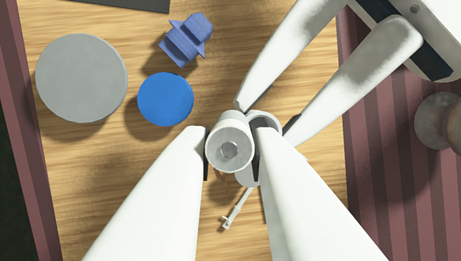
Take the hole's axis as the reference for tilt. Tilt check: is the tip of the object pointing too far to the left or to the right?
right
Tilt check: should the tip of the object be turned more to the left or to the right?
left
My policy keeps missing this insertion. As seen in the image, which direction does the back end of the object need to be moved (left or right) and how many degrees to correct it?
Right, 3 degrees
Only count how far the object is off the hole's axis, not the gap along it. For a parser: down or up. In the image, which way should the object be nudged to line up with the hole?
down
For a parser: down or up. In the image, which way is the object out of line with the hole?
up
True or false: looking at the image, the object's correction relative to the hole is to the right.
True
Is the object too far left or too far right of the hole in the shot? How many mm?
Left, 14 mm
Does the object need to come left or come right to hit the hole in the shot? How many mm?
Right, 14 mm
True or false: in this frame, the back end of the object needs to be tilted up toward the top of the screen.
True
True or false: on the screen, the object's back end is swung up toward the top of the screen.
False
